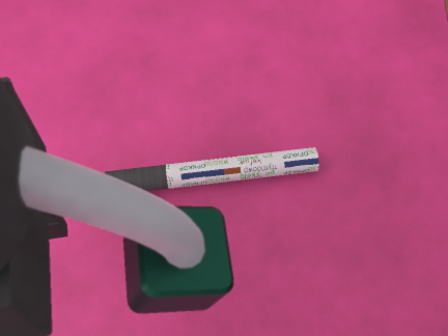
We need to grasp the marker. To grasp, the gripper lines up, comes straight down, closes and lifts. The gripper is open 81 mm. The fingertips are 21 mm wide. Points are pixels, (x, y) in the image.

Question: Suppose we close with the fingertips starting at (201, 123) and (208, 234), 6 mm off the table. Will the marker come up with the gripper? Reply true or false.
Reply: true
